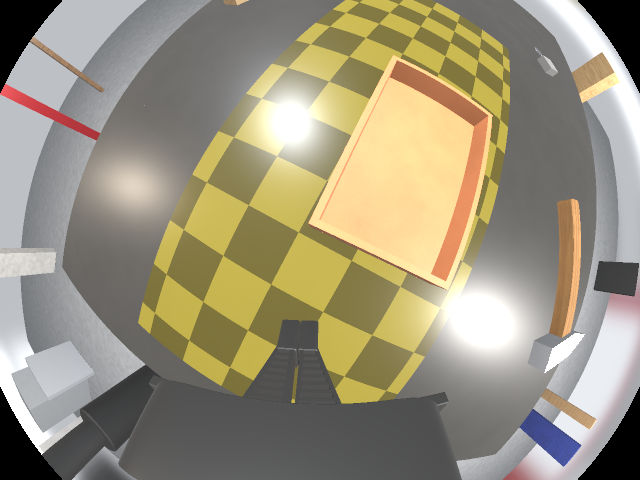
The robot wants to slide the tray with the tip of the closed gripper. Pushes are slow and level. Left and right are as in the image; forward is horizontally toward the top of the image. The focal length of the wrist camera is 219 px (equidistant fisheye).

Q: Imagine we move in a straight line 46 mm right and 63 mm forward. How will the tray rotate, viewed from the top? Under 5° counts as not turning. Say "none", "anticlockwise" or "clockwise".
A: none

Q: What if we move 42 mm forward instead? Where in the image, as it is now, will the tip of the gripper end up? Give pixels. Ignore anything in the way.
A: [299, 260]

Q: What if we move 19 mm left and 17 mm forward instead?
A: [267, 302]

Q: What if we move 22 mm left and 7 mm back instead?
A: [265, 339]

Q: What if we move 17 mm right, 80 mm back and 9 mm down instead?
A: [326, 415]

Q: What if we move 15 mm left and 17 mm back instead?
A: [277, 354]
